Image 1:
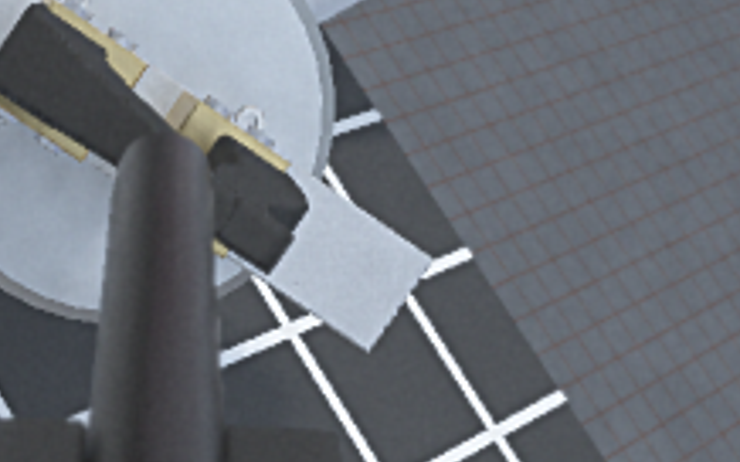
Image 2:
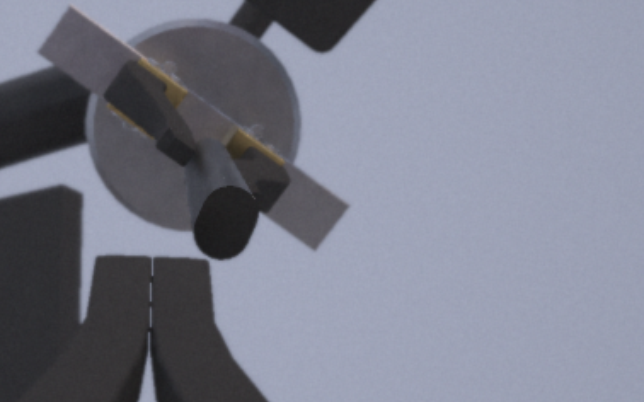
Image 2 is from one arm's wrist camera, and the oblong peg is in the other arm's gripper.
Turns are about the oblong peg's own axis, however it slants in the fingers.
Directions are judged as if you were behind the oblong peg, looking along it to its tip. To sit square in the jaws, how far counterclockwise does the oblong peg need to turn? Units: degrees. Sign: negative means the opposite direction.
13
